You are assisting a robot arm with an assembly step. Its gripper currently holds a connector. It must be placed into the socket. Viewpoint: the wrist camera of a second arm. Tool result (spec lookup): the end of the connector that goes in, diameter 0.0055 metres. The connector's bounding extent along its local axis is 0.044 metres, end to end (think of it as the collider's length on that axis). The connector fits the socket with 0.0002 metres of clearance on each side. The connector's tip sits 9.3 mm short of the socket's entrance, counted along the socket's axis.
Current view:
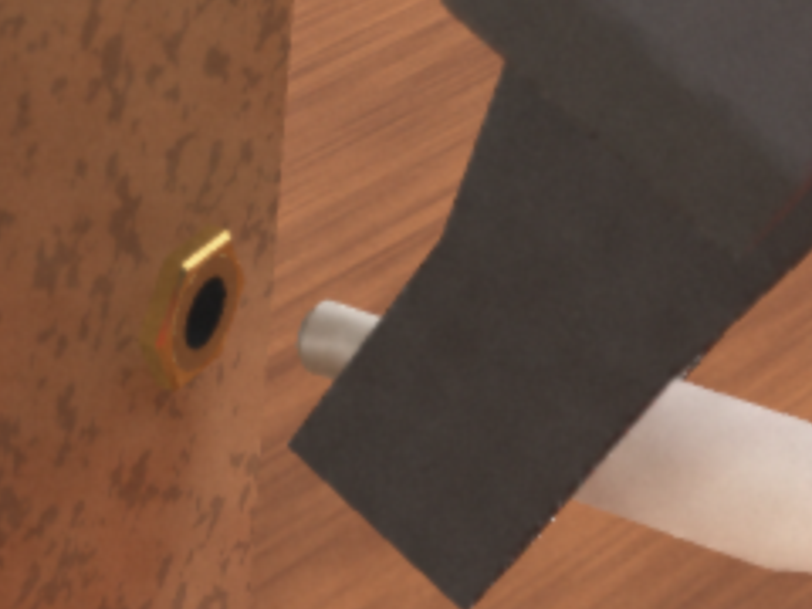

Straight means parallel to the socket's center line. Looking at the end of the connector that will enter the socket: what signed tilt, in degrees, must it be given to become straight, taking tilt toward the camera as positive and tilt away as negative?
2°
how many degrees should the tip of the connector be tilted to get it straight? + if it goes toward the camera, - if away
+2°
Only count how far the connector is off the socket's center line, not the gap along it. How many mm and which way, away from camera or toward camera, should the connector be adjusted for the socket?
1.9 mm away from the camera.
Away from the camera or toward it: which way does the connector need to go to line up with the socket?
away
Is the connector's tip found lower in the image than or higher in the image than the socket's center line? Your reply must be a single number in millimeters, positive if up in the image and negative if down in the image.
1.5
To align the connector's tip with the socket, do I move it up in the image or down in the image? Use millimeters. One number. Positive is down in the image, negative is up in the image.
1.5
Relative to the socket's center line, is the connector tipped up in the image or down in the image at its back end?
Up
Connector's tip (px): [309, 332]
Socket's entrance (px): [205, 312]
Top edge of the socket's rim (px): [218, 276]
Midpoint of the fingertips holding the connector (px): [464, 442]
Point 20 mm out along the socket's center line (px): [440, 406]
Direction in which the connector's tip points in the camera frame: [-0.79, -0.19, 0.59]
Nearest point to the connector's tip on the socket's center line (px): [312, 355]
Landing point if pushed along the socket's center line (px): [202, 290]
